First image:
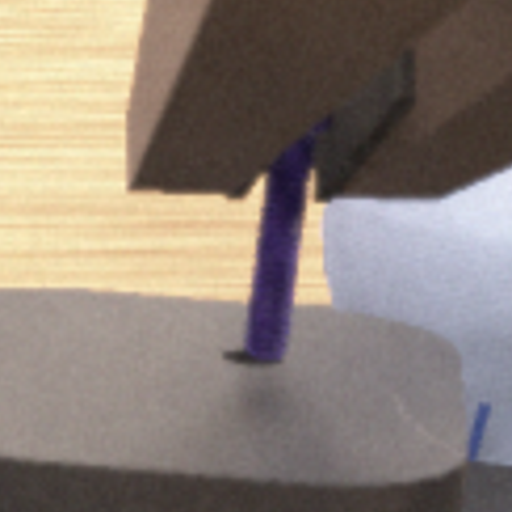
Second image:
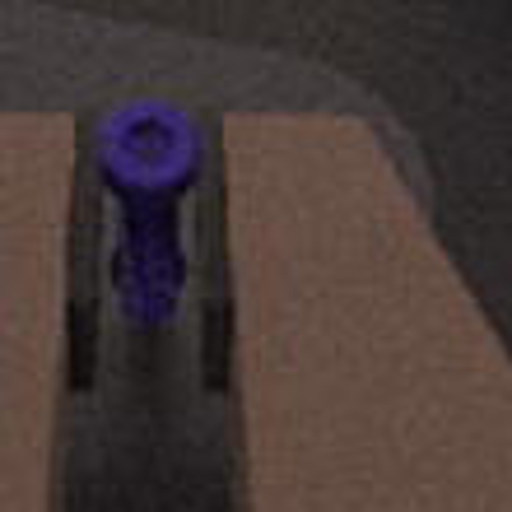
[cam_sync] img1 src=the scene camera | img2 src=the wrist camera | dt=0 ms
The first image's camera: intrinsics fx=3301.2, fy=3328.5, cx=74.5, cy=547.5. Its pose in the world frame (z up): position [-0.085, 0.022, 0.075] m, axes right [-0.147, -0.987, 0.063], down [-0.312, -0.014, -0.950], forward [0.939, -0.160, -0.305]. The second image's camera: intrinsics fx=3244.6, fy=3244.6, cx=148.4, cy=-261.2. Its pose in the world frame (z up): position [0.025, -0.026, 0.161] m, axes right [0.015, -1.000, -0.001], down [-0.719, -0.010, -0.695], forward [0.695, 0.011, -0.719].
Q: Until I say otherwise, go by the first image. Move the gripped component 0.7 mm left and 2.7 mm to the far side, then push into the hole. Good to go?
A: No. Tilt the gripped component's back end 3 deg left and 11 deg to the far side, pivoting on its tip. Then make that move, and push it straight in.
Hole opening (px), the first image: (253, 357)
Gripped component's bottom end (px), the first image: (264, 349)
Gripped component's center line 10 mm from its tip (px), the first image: (283, 207)
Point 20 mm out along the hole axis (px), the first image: (277, 55)
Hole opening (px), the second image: (147, 268)
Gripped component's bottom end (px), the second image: (148, 300)
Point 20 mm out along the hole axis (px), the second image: (147, 26)
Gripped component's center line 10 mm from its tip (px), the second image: (148, 218)
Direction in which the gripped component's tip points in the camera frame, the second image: [0.00, 0.54, 0.84]
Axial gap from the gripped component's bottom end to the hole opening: 1.3 mm
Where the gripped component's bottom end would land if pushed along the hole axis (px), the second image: (148, 314)
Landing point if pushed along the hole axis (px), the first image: (263, 368)

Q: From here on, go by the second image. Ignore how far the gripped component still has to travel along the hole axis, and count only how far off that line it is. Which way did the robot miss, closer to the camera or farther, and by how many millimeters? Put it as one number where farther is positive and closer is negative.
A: -2.8 mm

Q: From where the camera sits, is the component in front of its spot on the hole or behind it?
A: in front
